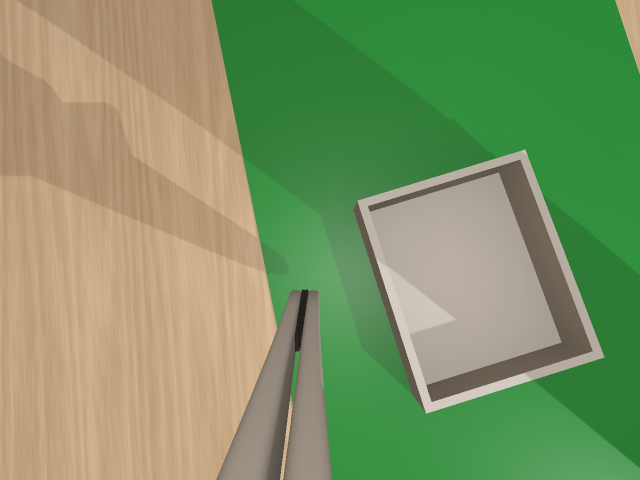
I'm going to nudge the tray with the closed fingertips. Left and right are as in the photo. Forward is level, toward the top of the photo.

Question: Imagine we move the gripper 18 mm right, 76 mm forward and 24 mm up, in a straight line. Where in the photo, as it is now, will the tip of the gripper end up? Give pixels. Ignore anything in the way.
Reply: (343, 127)

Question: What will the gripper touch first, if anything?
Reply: Nothing

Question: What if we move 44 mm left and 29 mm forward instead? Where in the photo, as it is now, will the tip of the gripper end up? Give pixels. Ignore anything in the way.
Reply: (218, 238)

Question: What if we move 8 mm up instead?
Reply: (304, 296)

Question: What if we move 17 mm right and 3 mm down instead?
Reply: (338, 295)

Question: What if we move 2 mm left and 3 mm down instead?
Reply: (301, 295)

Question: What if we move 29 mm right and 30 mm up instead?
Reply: (371, 300)

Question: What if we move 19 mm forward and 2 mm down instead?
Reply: (305, 257)

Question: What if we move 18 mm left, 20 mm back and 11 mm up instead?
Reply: (263, 340)
